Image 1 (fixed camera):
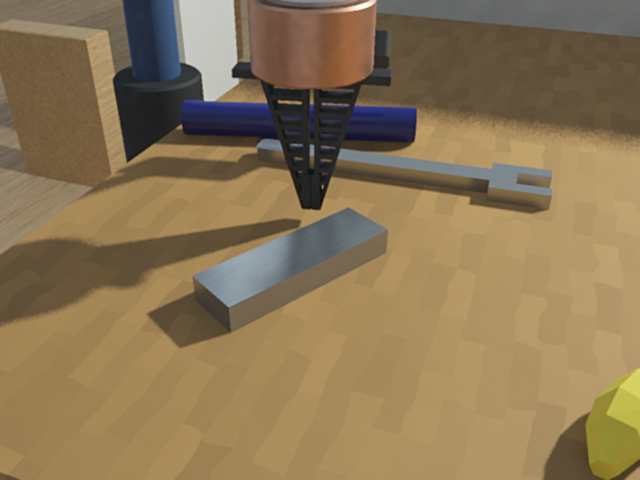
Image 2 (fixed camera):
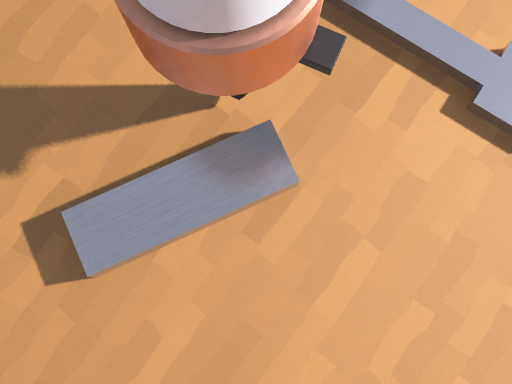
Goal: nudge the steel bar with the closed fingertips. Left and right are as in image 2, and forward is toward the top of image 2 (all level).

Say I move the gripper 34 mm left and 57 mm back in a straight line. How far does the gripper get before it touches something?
About 31 mm
